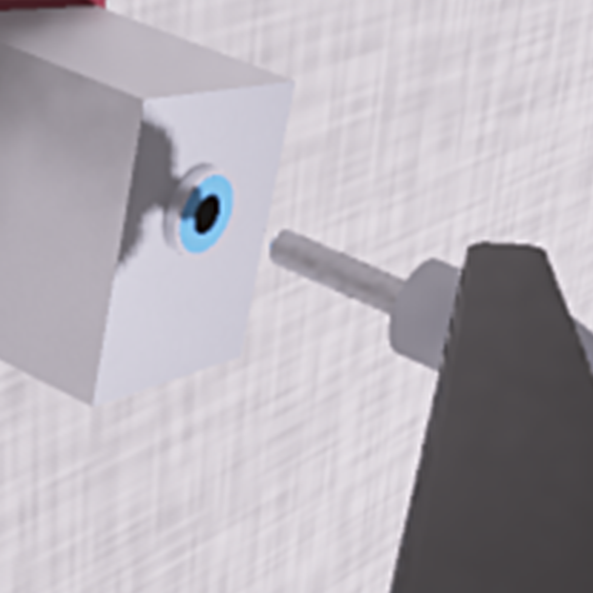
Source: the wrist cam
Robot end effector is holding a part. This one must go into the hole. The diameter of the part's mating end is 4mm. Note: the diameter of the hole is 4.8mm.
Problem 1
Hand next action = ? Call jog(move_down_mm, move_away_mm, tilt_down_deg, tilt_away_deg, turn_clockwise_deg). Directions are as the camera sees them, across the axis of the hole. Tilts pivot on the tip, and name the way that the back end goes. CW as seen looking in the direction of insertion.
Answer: jog(0.0, -0.2, 0, 0, 0)
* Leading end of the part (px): [276, 244]
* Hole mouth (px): [206, 214]
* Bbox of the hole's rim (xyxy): [192, 193, 220, 235]
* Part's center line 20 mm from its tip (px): [434, 313]
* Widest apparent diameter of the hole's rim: 44 px
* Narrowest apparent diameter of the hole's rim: 25 px
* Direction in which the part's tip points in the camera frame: [-0.83, -0.37, 0.41]
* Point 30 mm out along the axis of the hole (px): [438, 314]
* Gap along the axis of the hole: 9.3 mm
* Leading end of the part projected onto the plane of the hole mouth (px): [207, 214]
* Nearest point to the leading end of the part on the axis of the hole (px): [275, 244]
